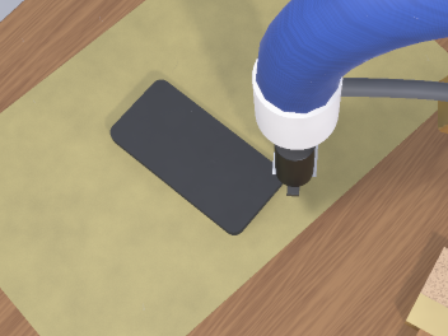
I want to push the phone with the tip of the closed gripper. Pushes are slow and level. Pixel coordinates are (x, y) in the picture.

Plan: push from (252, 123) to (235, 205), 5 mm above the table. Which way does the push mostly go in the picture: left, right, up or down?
down

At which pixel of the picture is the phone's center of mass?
(196, 155)

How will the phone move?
It slides, and turns clockwise by about 35° (seen from above).
